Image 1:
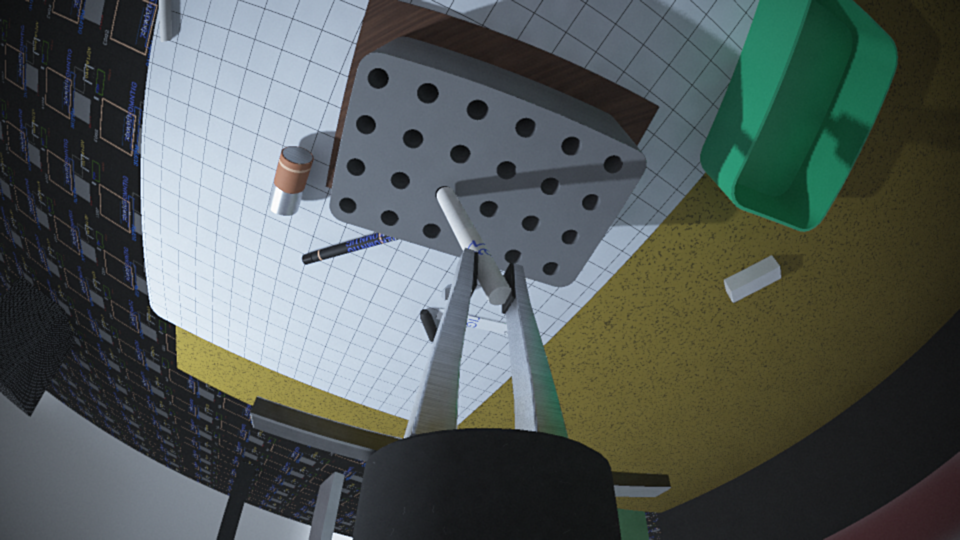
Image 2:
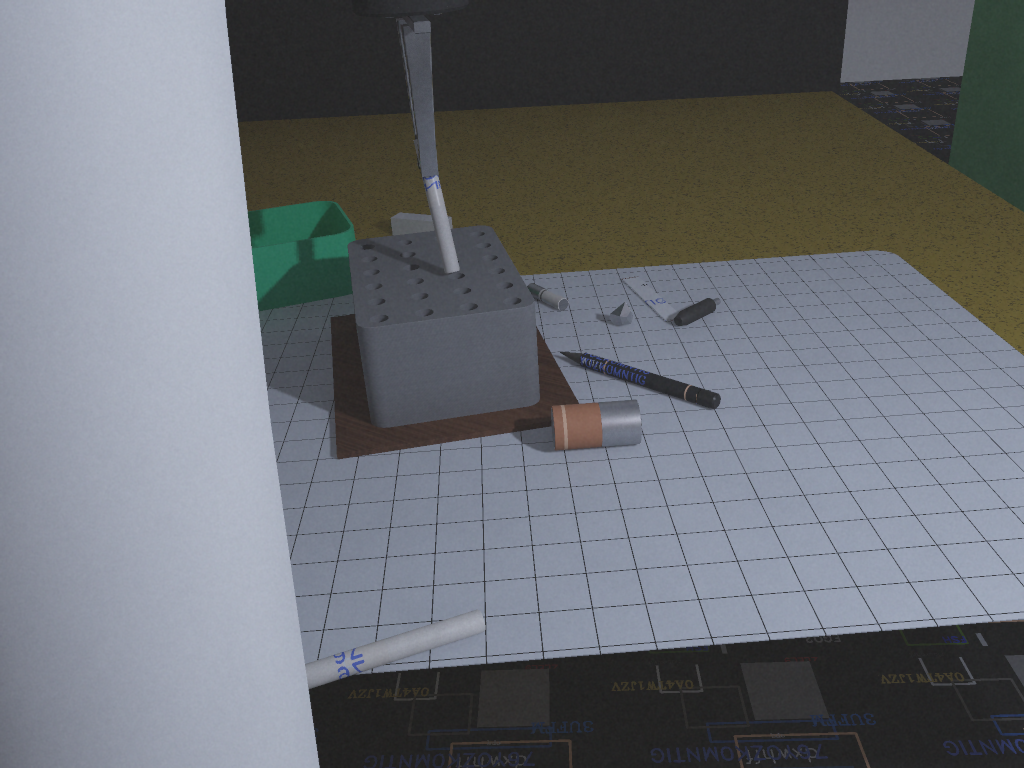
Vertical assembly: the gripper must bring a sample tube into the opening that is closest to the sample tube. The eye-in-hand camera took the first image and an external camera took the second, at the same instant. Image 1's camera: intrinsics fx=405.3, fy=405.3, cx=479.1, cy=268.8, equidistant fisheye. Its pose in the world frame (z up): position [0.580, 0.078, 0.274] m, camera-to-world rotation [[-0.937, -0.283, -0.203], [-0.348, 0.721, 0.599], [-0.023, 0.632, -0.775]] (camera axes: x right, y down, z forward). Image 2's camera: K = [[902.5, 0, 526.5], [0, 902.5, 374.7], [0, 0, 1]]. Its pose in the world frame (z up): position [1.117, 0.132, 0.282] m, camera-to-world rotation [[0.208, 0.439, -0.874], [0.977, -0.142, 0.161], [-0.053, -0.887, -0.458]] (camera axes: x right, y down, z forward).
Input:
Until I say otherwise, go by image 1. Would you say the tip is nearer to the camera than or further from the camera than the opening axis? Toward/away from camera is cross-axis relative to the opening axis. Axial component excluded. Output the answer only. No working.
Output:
Nearer
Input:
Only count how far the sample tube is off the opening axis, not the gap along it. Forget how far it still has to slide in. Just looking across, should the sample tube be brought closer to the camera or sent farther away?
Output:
farther away
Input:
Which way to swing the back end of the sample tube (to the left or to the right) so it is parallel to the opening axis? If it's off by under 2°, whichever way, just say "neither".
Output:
Left
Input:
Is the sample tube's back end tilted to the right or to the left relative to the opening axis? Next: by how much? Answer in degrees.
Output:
20° right
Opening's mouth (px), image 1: (445, 194)
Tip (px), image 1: (445, 194)
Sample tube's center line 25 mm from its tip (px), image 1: (457, 216)
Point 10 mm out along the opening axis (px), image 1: (443, 203)
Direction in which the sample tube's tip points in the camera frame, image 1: [-0.32, -0.61, 0.72]
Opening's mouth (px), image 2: (456, 276)
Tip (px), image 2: (452, 272)
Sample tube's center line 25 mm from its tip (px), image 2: (443, 234)
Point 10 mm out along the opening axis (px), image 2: (454, 261)
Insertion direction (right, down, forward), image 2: [0.05, 0.89, 0.46]
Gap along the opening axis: 3.2 mm
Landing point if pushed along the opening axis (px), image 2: (453, 276)
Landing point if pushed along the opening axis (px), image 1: (445, 191)
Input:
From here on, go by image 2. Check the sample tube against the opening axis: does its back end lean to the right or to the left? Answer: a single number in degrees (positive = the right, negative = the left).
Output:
-8
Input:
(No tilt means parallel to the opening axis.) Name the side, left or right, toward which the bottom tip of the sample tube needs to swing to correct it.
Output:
left
